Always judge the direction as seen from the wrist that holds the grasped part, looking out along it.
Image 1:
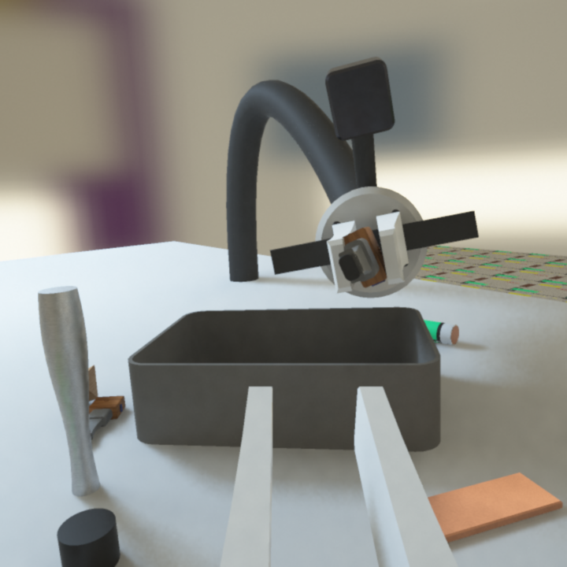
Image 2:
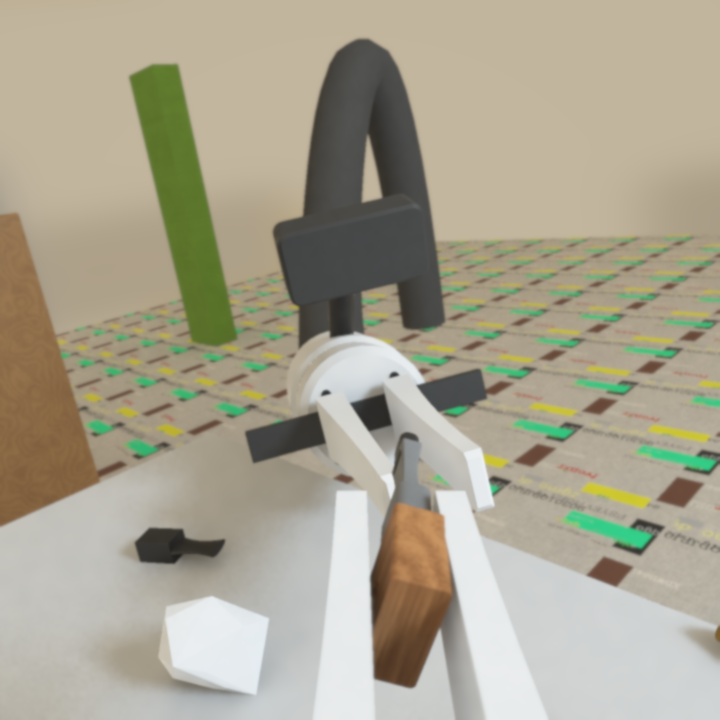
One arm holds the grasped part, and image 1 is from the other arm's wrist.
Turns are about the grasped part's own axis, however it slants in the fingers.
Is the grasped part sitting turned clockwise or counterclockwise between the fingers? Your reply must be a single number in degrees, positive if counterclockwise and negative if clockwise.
-14
